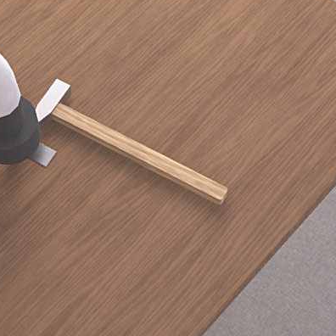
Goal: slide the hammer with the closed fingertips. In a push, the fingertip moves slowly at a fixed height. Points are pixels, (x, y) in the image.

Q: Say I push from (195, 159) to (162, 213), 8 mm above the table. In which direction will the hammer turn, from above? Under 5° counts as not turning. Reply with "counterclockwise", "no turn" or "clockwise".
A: clockwise
